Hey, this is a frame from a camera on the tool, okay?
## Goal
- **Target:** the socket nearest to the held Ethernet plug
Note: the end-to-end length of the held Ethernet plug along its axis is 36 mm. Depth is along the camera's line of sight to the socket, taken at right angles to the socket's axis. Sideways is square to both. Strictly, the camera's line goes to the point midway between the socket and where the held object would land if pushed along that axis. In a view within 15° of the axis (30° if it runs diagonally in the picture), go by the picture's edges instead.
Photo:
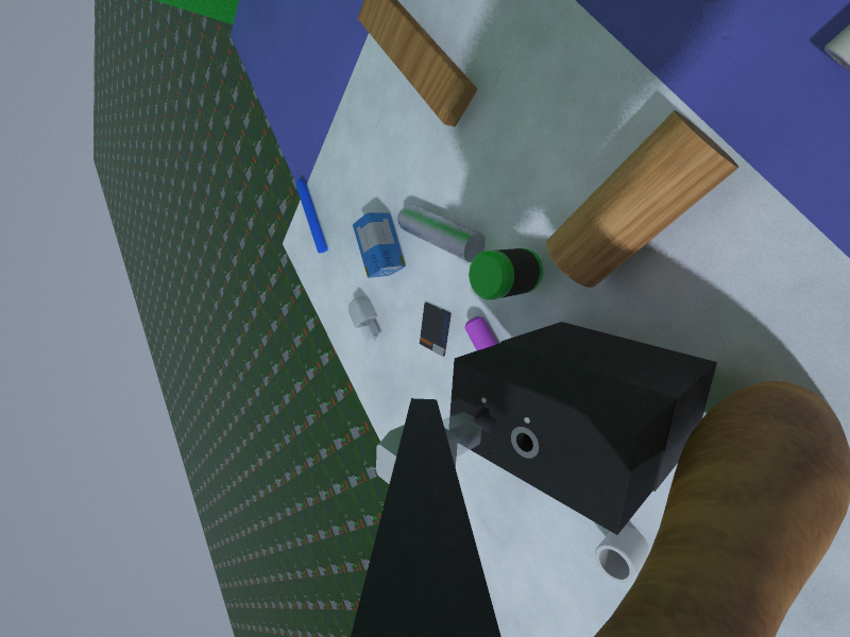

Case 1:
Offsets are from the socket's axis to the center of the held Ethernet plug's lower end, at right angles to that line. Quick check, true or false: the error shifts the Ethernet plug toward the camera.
True
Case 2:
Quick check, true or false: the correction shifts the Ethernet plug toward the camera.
False
